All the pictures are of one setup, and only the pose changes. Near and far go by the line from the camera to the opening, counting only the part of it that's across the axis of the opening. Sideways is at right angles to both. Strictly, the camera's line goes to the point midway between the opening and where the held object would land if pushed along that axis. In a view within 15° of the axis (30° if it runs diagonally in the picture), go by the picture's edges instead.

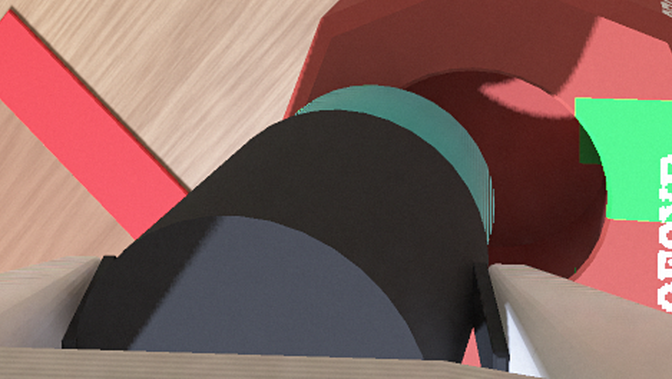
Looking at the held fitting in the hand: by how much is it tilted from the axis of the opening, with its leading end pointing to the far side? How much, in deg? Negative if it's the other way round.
2
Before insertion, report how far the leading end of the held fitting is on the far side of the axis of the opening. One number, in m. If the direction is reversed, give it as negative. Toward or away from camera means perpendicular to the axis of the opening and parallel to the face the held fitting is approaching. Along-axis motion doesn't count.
0.0048
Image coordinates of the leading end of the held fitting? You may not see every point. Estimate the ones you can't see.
[378, 194]
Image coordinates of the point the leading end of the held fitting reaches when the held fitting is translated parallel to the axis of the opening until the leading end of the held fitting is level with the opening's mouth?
[379, 191]

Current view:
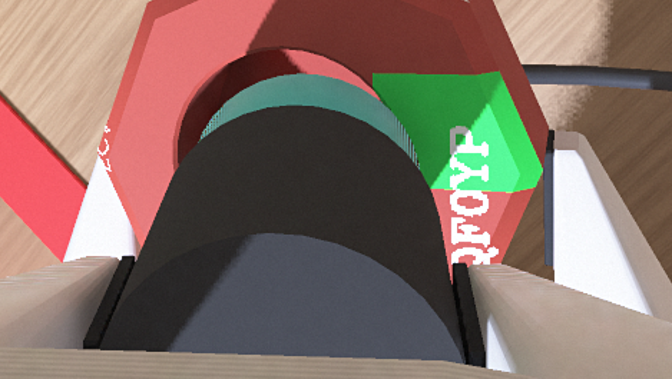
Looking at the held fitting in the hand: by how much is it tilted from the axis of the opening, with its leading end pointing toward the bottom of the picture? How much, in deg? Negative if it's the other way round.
-2
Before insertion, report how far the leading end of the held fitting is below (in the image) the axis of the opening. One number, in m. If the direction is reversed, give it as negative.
0.0003
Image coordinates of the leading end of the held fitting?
[305, 180]
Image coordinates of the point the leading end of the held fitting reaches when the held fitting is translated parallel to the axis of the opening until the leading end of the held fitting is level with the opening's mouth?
[313, 168]

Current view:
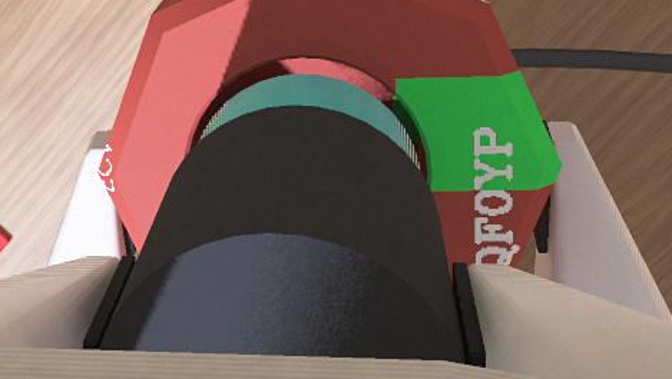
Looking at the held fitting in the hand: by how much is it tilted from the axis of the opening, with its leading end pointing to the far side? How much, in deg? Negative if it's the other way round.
0
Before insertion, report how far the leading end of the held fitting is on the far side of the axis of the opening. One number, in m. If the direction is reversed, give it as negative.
0.0000
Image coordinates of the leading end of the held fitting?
[305, 180]
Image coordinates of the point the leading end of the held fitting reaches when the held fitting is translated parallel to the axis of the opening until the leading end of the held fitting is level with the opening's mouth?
[305, 174]

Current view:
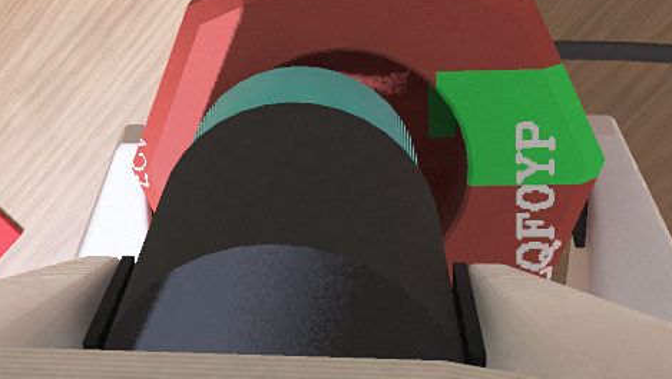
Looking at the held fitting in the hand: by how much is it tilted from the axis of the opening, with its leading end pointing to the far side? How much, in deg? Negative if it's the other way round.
-1
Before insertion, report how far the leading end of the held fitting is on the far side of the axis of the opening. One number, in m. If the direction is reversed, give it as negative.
0.0006
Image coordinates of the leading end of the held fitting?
[302, 171]
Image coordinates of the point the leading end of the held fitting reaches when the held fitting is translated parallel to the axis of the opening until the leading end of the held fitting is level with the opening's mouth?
[302, 170]

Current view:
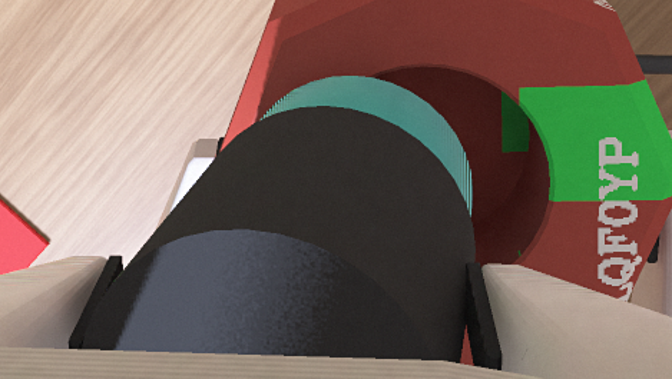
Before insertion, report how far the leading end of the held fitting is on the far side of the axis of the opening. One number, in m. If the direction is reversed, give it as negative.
-0.0015
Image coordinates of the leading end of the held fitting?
[356, 183]
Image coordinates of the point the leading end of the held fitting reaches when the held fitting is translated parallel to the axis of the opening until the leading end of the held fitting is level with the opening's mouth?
[356, 177]

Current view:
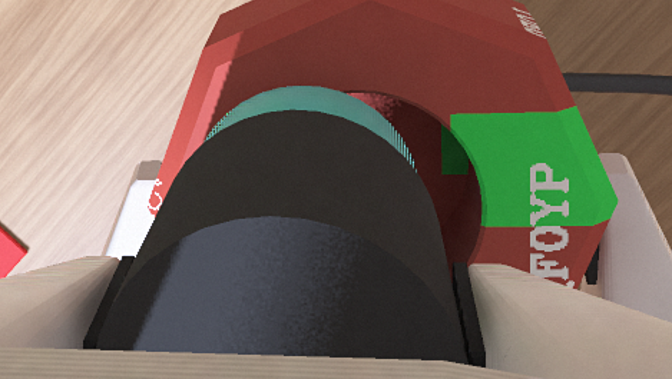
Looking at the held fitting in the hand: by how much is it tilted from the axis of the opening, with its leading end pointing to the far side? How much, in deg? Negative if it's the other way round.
3
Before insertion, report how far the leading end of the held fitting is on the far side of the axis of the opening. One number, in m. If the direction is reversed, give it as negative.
-0.0020
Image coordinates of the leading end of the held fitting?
[304, 193]
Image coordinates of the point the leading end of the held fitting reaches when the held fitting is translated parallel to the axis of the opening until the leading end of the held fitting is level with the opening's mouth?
[304, 191]

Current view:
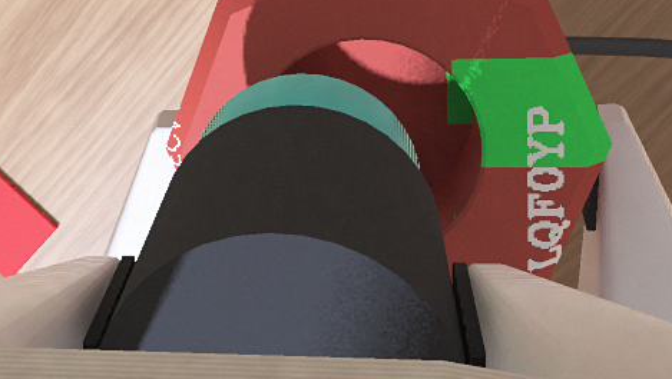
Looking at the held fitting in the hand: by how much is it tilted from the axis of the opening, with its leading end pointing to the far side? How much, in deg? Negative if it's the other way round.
0
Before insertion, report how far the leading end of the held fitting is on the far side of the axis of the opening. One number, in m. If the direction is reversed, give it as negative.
0.0012
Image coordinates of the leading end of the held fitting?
[305, 180]
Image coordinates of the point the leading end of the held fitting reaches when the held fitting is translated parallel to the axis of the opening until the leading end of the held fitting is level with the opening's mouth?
[311, 151]

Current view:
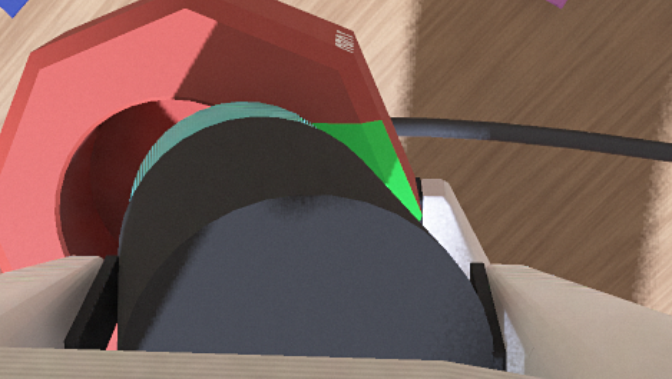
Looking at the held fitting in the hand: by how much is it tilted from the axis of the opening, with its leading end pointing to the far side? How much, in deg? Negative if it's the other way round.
6
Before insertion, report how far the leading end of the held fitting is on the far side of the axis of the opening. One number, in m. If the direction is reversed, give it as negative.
-0.0050
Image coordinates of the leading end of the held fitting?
[241, 210]
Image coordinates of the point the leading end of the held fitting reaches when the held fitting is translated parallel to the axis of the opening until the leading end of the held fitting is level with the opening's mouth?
[243, 204]
